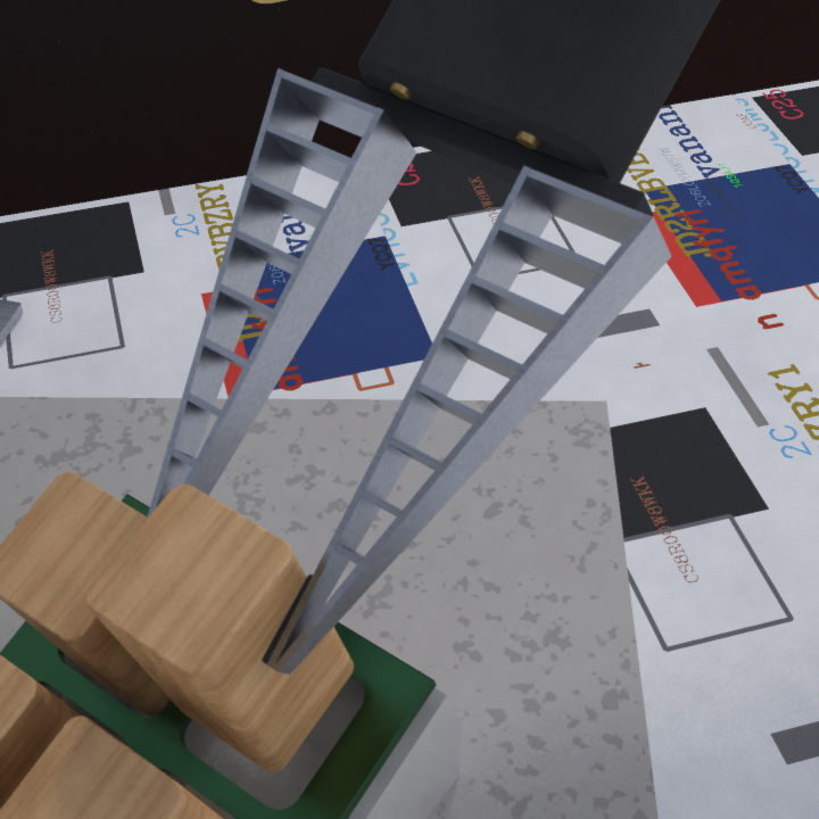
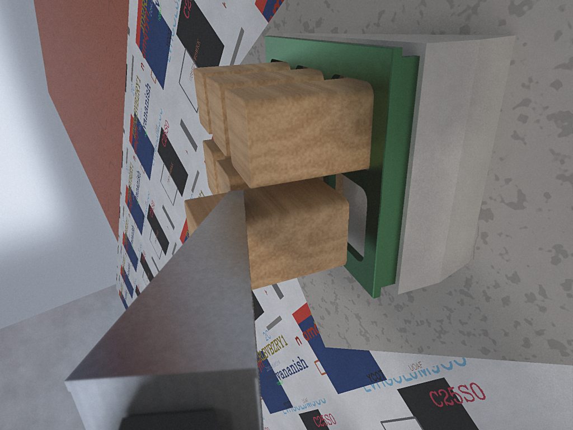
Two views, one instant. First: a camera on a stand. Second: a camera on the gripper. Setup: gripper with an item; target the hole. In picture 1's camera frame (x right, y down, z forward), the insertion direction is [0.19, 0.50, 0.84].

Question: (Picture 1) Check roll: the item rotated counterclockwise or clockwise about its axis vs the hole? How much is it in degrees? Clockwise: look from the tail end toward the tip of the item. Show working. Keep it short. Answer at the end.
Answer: Across its tip, its midline runs from (224, 741) to (307, 630)
Matched to the hole, that would run from (224, 742) to (306, 630)
So it's rolled about 0°
Answer: 0 deg
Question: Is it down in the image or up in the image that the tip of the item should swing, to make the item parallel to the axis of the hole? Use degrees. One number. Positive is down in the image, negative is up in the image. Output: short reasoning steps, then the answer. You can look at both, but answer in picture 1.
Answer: Tip at (266, 685)
50 mm back along its center line: (207, 602)
If it were straight, that would be at (202, 610)
The difference has a component of 8.6 px up in the image
At about 4.29 px/mm, that's 8.6 / 4.29 = 2.0 mm
Its tail end leans asin(2.0 / 50) = 2° that way, so its tip points down in the image
Answer: -2
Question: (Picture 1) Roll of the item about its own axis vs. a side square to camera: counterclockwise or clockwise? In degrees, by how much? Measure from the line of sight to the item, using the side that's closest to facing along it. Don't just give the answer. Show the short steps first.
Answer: Across its tip, its midline runs from (224, 741) to (307, 630)
Square to the camera, that would run from (209, 727) to (321, 644)
So it's rolled about 19° counterclockwise
Answer: counterclockwise, 19 deg
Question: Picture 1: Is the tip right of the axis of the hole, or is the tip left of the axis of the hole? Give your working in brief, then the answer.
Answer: Tip at (266, 685), hole at (271, 713)
Gap along the axis ≈ 10.5 mm
Pushed straight in, it lands at (277, 698)
Its miss has a component of 5.8 px right
Scale that way ≈ 3.77 px/mm
Offset = 5.8 / 3.77 = 1.5 mm
Answer: right
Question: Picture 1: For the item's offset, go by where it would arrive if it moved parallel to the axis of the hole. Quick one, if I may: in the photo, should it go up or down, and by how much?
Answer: Down, 3.9 mm
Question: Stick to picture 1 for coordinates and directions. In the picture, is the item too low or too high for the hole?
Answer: It's too high in the picture.
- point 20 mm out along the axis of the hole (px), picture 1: (248, 688)
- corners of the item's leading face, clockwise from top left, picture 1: (256, 599), (359, 663), (276, 778), (173, 706)
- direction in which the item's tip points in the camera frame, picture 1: [0.18, 0.54, 0.83]
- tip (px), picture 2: (329, 219)
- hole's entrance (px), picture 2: (345, 213)
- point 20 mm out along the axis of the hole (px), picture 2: (308, 221)
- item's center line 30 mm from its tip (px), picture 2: (270, 232)
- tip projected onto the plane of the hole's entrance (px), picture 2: (349, 215)
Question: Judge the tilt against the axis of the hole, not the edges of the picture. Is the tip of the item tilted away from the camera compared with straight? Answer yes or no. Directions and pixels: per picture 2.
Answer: yes
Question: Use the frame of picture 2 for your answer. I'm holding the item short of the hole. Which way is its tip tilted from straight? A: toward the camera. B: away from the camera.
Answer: B
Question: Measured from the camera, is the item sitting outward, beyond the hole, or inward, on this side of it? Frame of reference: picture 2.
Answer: Inward
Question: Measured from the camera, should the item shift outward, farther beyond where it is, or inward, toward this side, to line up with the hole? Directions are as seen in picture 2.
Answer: Outward
